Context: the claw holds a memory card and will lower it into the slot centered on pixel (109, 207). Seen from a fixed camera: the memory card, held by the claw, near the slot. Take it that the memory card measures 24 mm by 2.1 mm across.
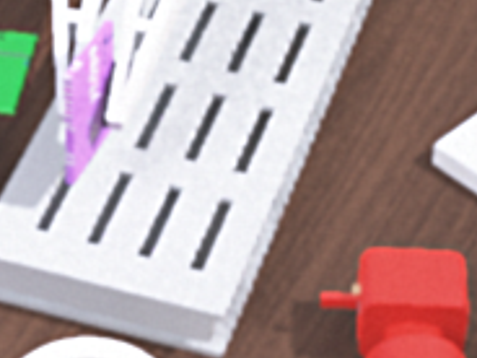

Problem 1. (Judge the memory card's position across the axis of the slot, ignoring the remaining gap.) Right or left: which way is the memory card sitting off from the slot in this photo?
left
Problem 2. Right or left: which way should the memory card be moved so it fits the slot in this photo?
right
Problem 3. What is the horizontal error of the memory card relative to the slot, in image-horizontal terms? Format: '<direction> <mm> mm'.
left 4.3 mm
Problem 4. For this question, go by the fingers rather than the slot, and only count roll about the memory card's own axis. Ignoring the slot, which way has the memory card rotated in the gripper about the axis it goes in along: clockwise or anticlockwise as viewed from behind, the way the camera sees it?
clockwise
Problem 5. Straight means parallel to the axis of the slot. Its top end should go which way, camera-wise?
Toward the camera.
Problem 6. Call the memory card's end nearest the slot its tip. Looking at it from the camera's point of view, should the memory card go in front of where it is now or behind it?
front
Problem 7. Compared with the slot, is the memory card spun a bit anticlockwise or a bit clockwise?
clockwise
